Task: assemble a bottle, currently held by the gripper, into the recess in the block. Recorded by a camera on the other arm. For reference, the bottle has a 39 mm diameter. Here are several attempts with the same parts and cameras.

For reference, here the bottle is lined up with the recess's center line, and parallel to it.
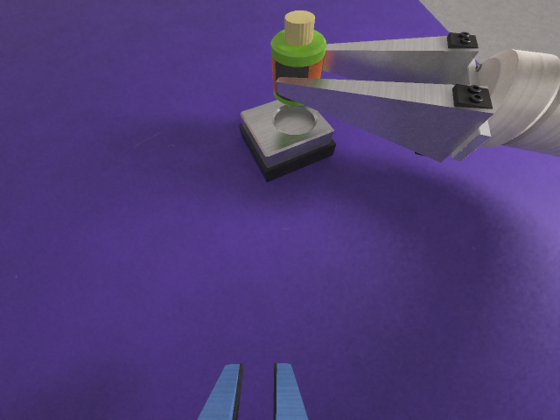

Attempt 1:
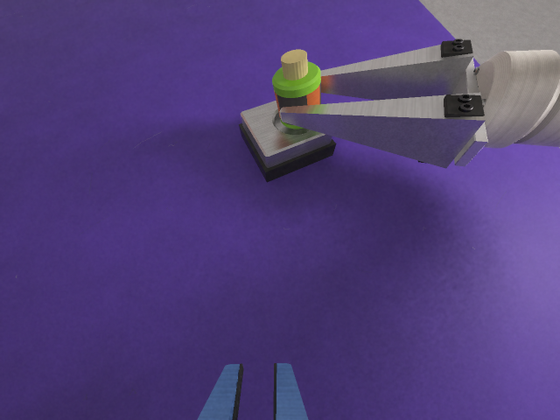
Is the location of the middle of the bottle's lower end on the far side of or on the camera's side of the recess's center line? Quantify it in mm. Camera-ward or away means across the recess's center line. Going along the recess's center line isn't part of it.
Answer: 3.1 mm to the camera's side
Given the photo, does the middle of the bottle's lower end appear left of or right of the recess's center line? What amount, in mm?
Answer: 5.6 mm right
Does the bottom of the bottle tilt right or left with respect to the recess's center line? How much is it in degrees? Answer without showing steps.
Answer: 10° right
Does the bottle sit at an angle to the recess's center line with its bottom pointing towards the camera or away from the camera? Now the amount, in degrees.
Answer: 2° towards
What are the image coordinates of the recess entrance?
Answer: (294, 118)
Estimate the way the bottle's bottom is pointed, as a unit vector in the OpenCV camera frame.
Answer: [0.18, 0.50, 0.85]
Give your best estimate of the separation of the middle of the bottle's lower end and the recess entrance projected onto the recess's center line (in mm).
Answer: 5.0

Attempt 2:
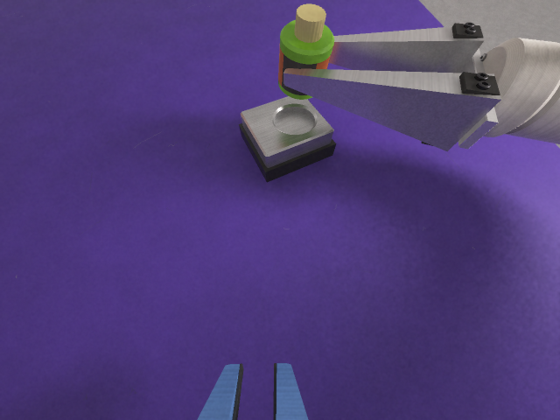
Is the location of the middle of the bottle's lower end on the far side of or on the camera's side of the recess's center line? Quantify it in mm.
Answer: 10.0 mm to the far side
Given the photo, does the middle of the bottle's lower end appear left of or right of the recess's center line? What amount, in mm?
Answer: 3.1 mm right
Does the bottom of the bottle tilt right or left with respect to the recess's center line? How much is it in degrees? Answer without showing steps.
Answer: 5° left
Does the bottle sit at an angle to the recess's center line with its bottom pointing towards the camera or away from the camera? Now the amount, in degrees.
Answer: 7° away
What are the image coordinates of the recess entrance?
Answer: (294, 118)
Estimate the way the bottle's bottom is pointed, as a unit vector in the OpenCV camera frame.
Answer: [-0.05, 0.36, 0.93]
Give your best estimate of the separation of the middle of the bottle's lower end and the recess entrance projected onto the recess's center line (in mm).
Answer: 27.6

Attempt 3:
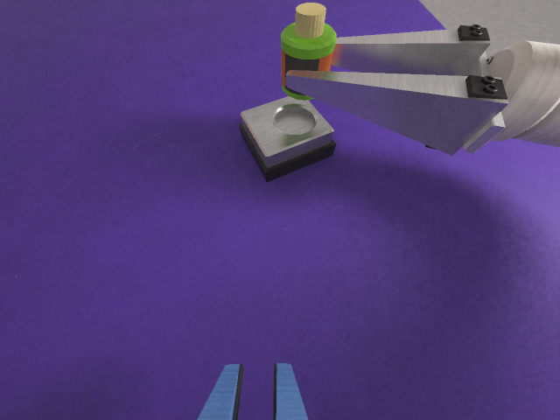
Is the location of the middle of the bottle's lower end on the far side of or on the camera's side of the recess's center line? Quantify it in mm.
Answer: 4.5 mm to the far side
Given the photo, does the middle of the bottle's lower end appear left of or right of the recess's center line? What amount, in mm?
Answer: 6.8 mm right
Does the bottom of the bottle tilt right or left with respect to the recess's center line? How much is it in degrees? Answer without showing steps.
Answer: 0°
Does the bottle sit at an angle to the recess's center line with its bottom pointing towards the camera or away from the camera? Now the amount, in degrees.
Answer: 0°
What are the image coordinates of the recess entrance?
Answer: (294, 118)
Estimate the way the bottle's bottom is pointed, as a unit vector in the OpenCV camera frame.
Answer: [0.02, 0.47, 0.88]
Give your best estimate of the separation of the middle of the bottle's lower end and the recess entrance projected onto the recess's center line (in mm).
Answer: 28.7

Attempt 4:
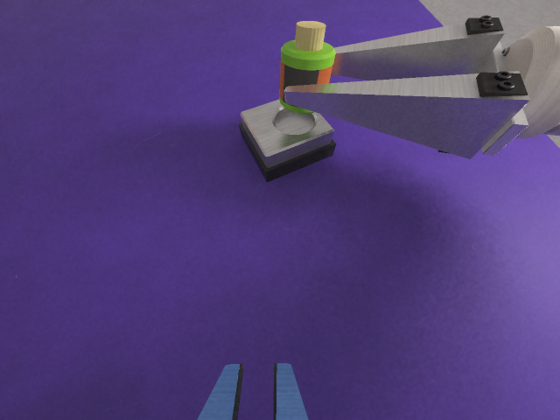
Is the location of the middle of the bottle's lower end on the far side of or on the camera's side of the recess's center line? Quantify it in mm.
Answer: 8.7 mm to the camera's side
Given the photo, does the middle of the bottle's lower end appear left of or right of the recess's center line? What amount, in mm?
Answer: 5.9 mm right
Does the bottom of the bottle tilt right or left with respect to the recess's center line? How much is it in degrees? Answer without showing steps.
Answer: 2° left
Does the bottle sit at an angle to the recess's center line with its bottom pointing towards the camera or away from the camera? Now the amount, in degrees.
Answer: 10° towards
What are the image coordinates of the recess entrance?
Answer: (294, 118)
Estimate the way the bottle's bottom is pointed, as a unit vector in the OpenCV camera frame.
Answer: [-0.03, 0.61, 0.79]
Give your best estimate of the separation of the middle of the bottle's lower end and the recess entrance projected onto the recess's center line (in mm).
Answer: 23.2

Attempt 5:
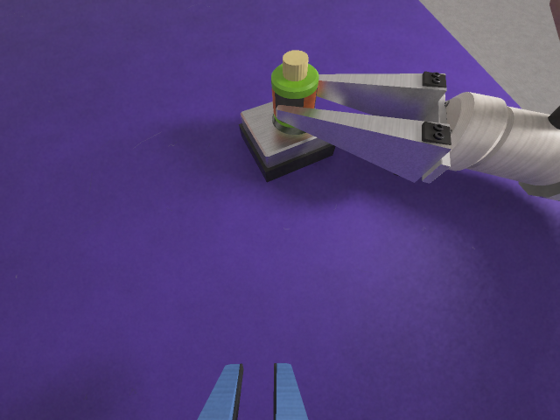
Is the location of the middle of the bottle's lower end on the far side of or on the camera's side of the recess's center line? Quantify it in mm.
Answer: 2.2 mm to the far side
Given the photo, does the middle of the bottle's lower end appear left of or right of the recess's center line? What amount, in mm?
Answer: 1.2 mm left
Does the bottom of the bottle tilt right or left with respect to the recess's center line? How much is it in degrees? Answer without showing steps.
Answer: 1° right
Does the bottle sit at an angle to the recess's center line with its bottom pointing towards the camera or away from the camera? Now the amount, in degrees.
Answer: 2° away
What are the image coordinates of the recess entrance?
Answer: (294, 118)
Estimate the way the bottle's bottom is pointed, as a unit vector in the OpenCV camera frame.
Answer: [0.03, 0.43, 0.90]
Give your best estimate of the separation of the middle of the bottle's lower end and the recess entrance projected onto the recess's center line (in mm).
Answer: 2.6

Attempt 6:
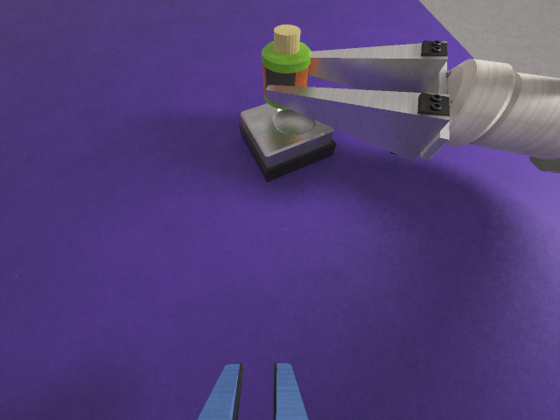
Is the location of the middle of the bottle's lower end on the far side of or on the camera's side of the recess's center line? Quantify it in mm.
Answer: 9.7 mm to the far side
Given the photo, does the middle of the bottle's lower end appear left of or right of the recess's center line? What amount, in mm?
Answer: 9.6 mm left
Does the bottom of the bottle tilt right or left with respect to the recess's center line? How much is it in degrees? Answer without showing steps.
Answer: 1° left
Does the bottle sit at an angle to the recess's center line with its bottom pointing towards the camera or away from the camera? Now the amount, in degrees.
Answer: 3° towards
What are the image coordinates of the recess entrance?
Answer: (294, 118)
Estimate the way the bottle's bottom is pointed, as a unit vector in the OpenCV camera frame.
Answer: [-0.01, 0.51, 0.86]
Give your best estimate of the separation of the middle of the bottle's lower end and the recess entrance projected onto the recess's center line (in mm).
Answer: 14.7

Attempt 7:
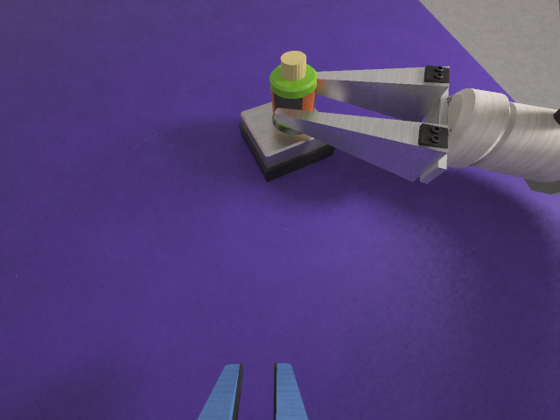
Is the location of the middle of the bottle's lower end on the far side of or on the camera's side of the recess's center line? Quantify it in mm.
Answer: 1.8 mm to the far side
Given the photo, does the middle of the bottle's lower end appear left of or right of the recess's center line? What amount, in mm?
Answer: 1.6 mm left
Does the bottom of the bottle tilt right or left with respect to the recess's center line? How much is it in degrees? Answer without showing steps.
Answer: 2° right
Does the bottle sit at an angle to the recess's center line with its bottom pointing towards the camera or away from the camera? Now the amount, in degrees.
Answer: 1° away
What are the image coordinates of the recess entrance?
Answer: (294, 118)
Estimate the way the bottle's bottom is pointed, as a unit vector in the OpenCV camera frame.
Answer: [0.05, 0.46, 0.89]
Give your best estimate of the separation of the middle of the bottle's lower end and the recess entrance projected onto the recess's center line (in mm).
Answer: 2.0
